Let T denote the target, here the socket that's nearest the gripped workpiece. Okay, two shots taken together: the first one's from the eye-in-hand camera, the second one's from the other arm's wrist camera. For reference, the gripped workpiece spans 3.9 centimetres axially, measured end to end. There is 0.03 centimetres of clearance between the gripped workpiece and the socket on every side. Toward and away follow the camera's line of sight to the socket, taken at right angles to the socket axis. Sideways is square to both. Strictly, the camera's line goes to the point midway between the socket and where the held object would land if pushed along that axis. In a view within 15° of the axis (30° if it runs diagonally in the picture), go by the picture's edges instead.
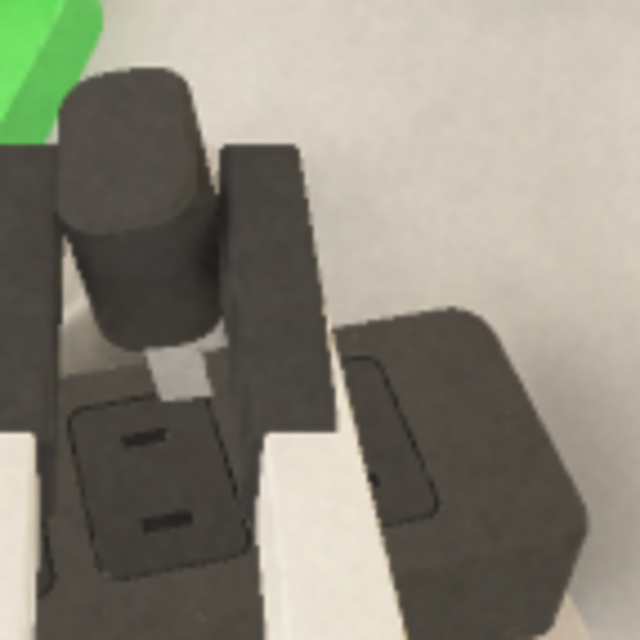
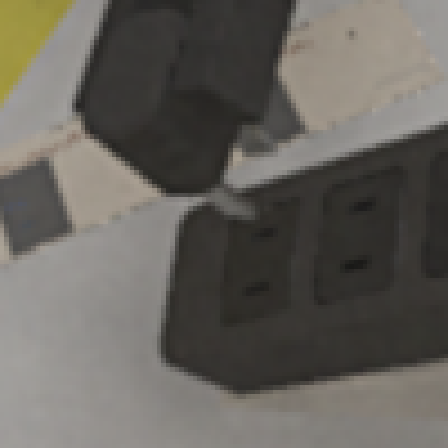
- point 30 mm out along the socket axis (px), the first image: [161, 340]
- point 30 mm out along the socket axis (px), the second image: [256, 170]
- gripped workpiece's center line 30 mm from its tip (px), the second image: [162, 99]
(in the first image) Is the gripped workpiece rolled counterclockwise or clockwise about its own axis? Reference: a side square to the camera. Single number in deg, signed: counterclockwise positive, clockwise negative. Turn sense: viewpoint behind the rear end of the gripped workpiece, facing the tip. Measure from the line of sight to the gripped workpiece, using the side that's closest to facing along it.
-11
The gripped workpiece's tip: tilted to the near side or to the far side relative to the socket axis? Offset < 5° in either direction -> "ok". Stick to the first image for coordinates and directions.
ok
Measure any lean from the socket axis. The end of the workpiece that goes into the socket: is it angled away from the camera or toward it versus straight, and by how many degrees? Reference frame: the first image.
Away from the camera, 3°
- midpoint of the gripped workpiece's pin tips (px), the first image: [184, 350]
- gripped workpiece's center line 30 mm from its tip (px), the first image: [139, 195]
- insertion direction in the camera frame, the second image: [0.59, 0.42, 0.69]
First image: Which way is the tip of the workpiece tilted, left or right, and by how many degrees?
Right, 12 degrees
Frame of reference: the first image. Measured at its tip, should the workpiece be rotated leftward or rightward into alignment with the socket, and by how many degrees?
Leftward, 12°
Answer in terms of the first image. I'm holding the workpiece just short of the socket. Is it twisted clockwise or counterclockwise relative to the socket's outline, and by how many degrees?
Clockwise, 12 degrees.
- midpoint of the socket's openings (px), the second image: [359, 235]
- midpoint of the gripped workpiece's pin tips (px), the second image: [254, 181]
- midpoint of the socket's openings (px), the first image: [156, 478]
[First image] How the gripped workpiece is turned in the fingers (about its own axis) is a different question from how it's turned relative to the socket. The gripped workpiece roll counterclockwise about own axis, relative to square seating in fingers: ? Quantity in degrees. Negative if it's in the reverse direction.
0
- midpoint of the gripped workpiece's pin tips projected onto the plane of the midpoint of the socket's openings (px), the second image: [346, 238]
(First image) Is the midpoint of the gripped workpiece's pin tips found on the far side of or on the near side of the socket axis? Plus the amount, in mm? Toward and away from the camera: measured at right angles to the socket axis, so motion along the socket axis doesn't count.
far side, 1.0 mm
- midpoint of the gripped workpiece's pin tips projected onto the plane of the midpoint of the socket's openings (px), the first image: [177, 473]
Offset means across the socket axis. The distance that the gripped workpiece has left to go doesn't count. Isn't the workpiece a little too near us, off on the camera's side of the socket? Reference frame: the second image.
No
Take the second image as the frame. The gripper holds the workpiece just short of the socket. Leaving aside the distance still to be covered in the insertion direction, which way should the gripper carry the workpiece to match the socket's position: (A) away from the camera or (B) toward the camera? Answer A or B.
B
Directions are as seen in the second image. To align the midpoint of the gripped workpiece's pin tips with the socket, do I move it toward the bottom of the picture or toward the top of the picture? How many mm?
up, 1.9 mm
